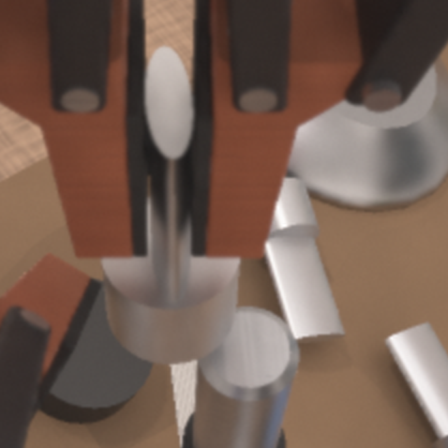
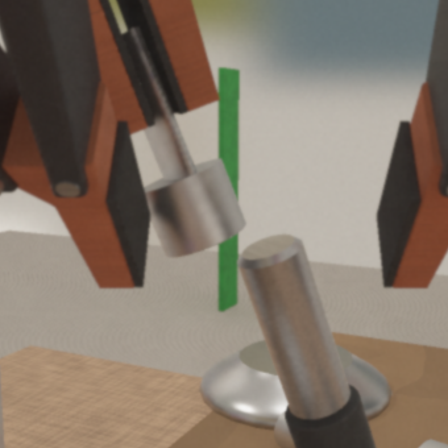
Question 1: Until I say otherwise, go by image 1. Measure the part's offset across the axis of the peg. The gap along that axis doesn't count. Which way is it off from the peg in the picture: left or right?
Left
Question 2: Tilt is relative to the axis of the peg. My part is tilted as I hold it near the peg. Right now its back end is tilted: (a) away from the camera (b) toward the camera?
a
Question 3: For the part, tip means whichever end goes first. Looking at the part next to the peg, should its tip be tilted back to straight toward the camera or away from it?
Its tip should be tilted back away from the camera.
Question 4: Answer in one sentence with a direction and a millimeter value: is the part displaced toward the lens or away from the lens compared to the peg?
It is displaced 3.5 mm away from the lens.
